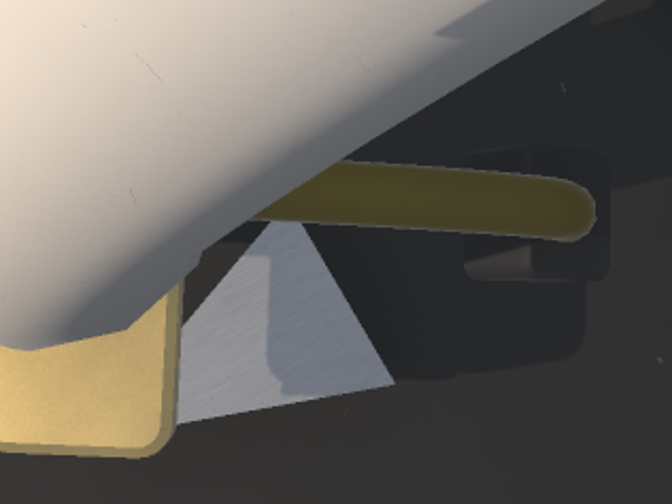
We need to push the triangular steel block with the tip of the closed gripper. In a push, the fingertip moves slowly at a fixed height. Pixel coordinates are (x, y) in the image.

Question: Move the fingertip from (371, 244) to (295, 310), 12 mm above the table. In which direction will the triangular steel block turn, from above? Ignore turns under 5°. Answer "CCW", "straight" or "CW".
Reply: straight
